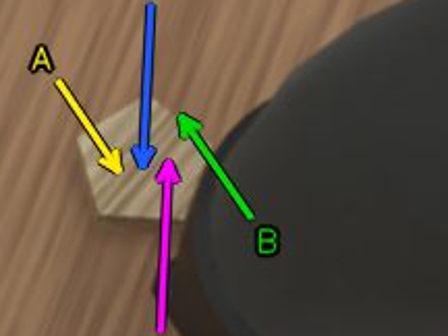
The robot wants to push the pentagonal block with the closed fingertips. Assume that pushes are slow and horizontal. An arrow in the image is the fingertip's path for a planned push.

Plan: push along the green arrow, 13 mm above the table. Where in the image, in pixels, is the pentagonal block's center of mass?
[141, 170]

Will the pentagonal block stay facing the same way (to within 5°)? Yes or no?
No
